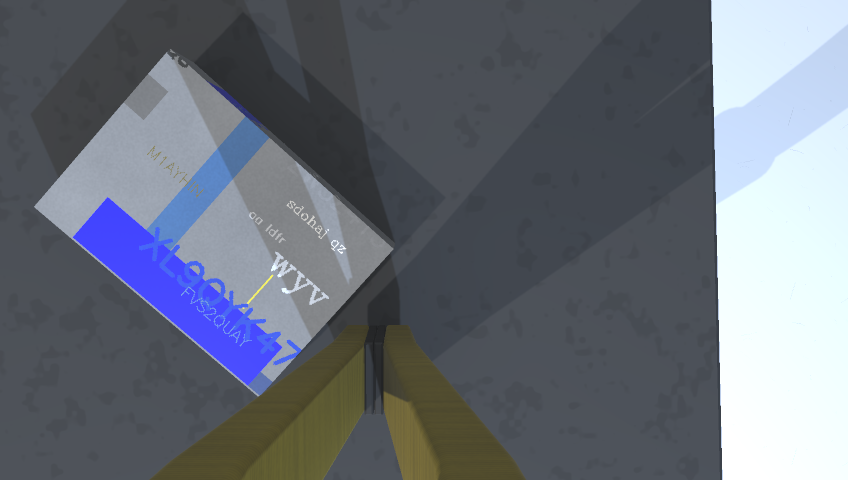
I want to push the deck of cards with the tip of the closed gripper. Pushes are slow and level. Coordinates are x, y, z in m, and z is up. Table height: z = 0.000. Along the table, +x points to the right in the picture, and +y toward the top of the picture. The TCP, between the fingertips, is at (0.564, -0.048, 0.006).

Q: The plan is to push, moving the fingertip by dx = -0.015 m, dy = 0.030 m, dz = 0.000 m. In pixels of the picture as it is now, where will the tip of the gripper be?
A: (327, 260)

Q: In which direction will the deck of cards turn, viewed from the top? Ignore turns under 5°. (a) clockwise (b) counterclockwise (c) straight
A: b

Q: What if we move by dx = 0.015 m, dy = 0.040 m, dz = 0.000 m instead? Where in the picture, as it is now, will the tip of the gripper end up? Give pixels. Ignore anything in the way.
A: (428, 226)

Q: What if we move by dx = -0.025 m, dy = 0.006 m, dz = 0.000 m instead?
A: (295, 339)
